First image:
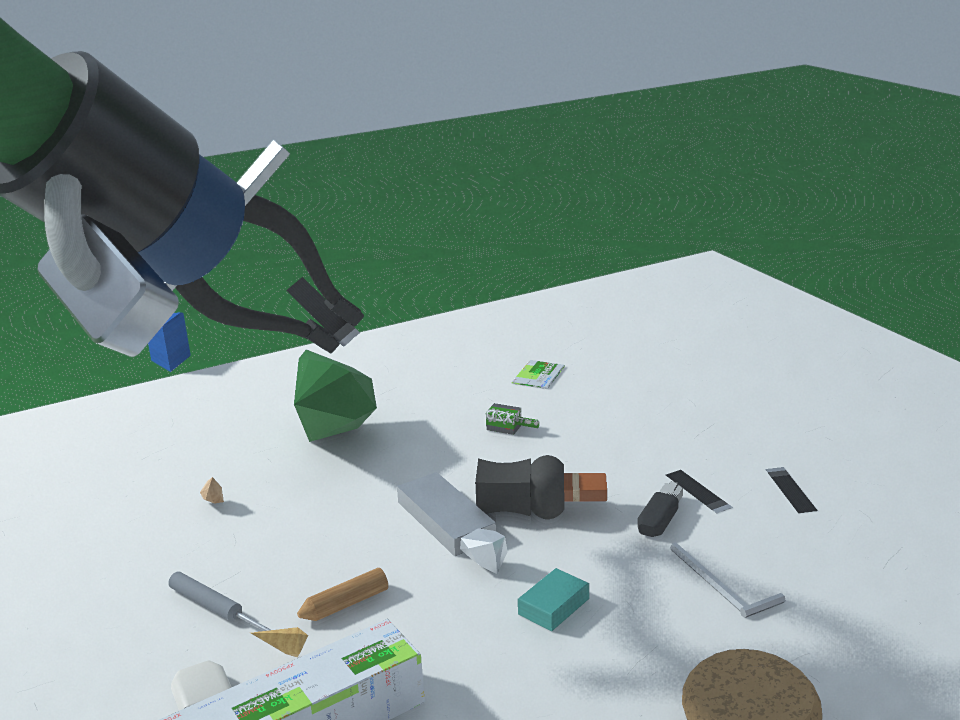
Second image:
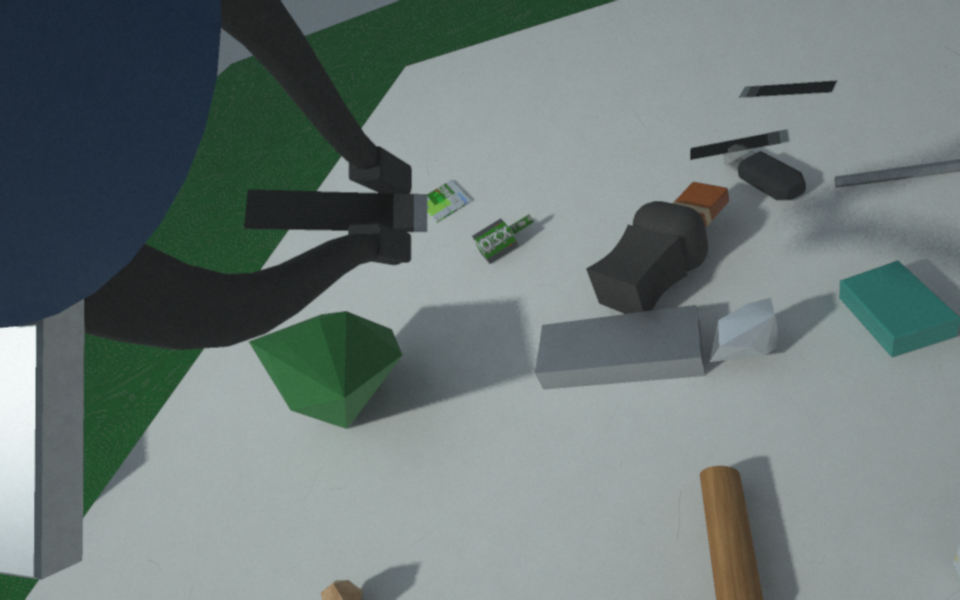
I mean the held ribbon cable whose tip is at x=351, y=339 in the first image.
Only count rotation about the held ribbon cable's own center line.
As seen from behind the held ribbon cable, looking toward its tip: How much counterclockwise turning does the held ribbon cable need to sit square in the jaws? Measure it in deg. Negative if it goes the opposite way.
-18.3

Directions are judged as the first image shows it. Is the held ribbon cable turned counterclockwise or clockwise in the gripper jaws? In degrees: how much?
clockwise, 18.3 degrees

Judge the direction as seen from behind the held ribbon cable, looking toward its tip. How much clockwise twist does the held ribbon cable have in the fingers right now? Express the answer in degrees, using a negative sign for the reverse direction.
-18.3
